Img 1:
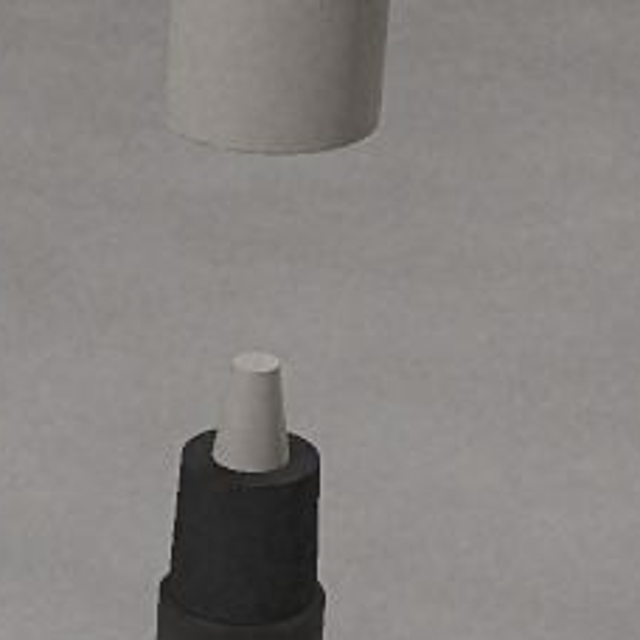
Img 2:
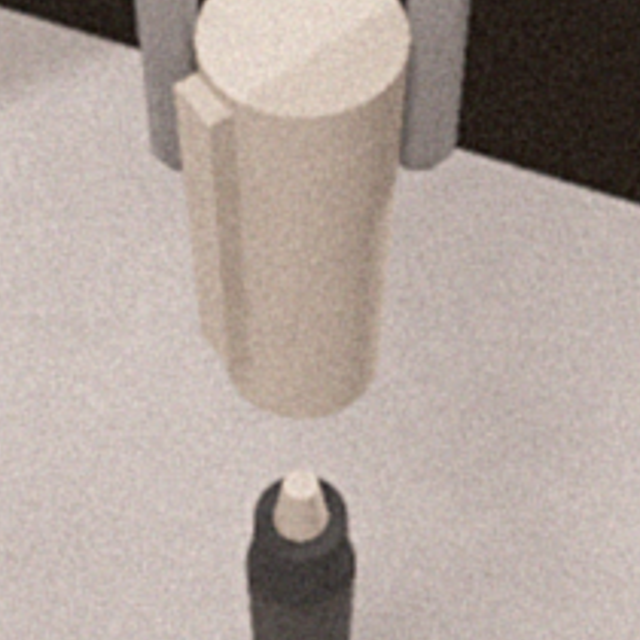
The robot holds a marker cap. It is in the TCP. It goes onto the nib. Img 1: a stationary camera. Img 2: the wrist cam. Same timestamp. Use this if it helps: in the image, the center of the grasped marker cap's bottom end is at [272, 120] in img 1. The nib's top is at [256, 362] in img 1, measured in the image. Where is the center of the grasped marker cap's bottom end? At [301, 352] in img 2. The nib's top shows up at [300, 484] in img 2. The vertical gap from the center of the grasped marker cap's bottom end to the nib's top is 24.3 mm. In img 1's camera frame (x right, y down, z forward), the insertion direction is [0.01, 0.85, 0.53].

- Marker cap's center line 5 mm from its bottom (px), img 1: [275, 62]
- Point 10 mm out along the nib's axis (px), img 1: [263, 259]
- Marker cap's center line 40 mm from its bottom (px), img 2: [302, 112]
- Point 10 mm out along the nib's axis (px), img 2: [300, 446]
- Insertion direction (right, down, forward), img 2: [0.00, 0.46, 0.89]
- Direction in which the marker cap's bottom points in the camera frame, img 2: [0.00, 0.46, 0.89]
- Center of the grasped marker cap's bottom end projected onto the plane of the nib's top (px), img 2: [302, 454]
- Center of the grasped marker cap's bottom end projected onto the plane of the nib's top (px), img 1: [255, 381]
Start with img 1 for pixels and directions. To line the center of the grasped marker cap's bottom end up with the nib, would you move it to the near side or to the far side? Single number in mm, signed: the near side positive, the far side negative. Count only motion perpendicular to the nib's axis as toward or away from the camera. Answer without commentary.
-4.3
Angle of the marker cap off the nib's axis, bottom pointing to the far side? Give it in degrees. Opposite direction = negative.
0
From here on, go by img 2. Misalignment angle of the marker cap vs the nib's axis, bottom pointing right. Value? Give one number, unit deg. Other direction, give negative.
0
